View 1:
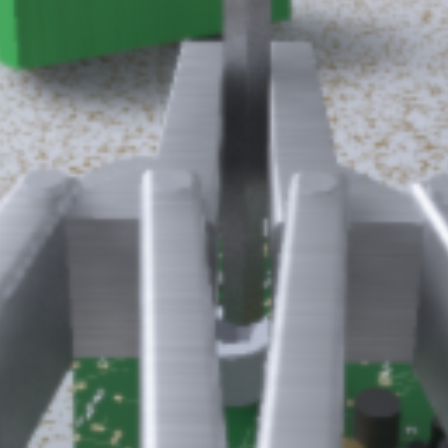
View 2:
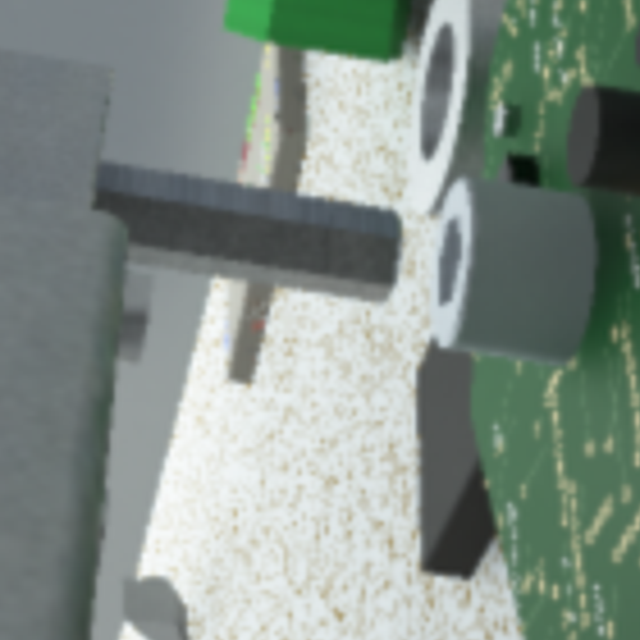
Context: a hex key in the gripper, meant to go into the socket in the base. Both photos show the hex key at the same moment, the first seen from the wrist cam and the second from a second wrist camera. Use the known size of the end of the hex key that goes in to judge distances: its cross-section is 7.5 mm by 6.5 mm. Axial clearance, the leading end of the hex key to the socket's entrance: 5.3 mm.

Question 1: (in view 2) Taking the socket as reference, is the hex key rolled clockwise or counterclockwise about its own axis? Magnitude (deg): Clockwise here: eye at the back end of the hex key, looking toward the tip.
15° counterclockwise

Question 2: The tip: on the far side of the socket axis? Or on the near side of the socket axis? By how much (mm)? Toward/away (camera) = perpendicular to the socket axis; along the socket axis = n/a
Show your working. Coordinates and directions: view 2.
View 2: tip at (394, 257), socket at (449, 260)
View 1: tip at (243, 315), socket at (231, 329)
Let g be the gap along the axis, d the offset away from view 2's camera, and s the offset downward in view 2
s ≈ 0.5 mm
In view 2 it looks 4.3 mm out along the axis: 0.98 g + 0.22 d = 4.3
In view 1 it looks 1.8 mm across the axis (right is positive): -0.59 d - 0.81 s = 1.8
Solving: g = 5.2 mm, d = -3.7 mm
=> 3.7 mm to the near side
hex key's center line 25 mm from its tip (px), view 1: (245, 178)
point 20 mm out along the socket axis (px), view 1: (232, 225)
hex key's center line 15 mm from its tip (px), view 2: (210, 227)
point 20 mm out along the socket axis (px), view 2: (211, 221)
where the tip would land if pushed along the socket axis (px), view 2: (459, 268)
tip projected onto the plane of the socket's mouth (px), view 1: (242, 342)

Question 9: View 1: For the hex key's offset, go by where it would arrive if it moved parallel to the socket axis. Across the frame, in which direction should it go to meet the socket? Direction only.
left

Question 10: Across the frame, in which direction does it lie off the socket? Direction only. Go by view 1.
right
